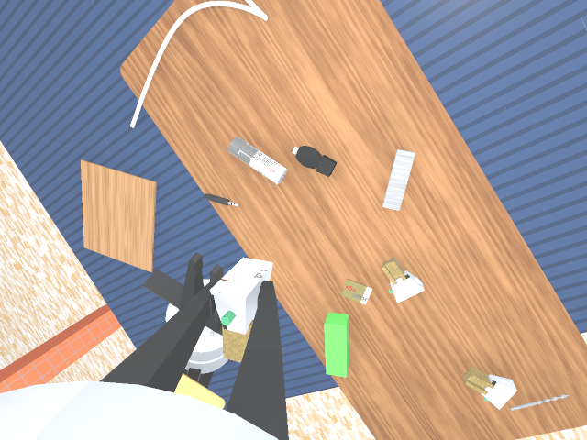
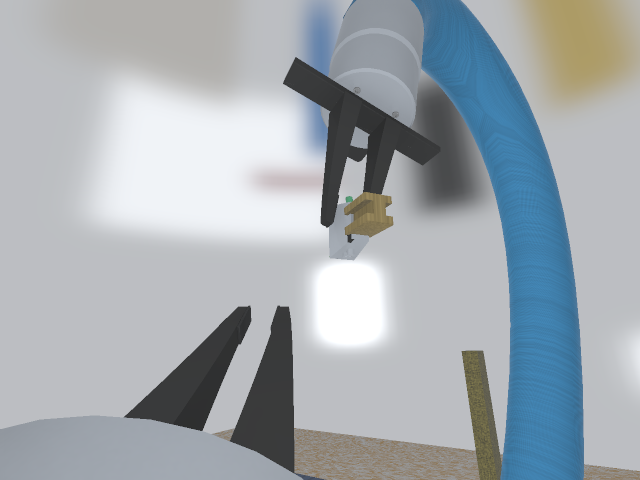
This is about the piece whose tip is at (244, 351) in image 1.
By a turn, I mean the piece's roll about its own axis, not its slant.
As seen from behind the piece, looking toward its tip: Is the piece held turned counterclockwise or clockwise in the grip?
Clockwise
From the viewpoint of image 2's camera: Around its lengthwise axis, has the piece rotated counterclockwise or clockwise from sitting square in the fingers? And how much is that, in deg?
Counterclockwise, 16.5°
